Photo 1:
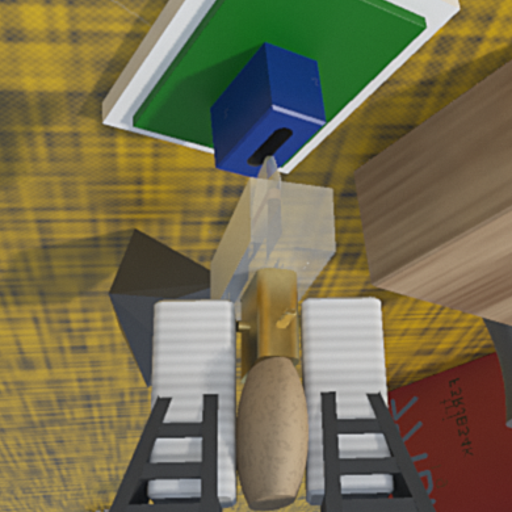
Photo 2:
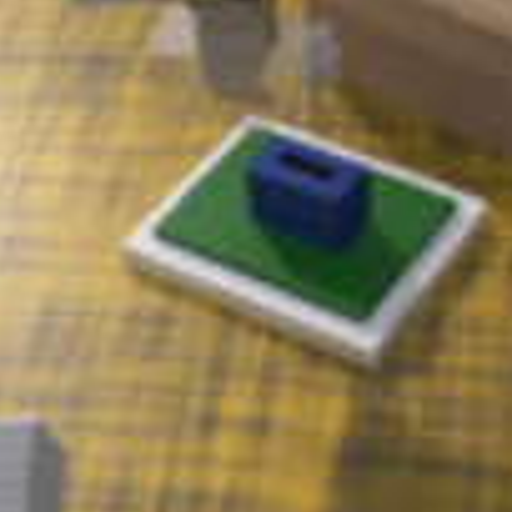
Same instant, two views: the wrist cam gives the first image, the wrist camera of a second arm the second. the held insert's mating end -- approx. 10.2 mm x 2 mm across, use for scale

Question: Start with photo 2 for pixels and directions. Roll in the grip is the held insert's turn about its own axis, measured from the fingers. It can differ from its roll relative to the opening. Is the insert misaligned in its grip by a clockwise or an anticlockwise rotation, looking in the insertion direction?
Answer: Clockwise
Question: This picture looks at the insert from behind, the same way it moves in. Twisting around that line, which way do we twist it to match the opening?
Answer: Clockwise.
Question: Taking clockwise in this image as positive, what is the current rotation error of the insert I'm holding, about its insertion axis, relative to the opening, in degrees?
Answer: -16.7°
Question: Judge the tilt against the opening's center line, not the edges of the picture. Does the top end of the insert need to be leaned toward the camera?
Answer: No
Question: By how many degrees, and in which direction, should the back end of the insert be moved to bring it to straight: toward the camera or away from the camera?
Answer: 4.7°, away from the camera
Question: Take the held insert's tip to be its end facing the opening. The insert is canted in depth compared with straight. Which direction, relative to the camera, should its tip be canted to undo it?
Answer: Toward the camera
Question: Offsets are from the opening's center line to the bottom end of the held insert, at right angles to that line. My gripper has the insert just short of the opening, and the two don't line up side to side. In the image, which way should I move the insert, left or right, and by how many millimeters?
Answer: Right, 8.8 mm
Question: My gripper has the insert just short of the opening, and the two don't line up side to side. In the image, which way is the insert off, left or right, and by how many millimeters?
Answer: Left, 8.8 mm
